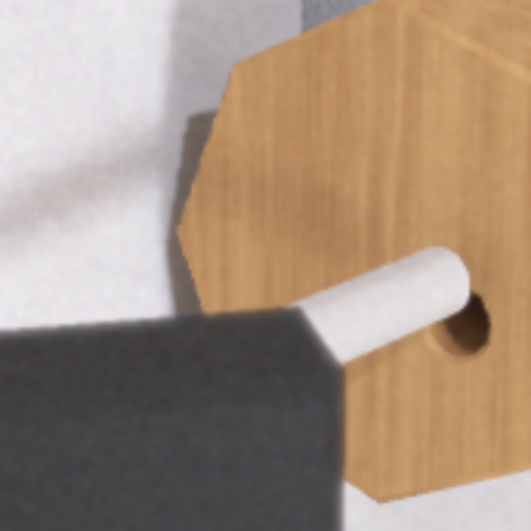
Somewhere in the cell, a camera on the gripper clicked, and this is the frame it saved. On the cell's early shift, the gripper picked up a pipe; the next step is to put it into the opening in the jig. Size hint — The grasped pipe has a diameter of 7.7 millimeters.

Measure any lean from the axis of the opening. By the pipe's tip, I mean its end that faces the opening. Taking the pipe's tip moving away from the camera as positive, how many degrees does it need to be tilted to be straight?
9°

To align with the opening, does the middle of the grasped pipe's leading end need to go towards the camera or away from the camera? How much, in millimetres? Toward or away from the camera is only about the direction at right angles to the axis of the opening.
2 mm away

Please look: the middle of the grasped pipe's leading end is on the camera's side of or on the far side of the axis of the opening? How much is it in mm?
2 mm to the camera's side

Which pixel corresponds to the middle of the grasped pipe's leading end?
[441, 280]

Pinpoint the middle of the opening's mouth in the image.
[455, 323]

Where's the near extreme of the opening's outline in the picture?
[484, 312]

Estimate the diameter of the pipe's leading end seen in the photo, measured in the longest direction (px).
70

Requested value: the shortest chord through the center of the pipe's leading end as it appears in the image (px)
53

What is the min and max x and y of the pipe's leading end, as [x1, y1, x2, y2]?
[413, 246, 469, 314]

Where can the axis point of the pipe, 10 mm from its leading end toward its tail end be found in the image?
[383, 305]

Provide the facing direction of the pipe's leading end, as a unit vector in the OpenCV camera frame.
[0.71, -0.32, 0.63]

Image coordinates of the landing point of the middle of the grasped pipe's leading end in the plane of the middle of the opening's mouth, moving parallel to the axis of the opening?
[456, 274]

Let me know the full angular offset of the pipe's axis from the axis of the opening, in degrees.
10
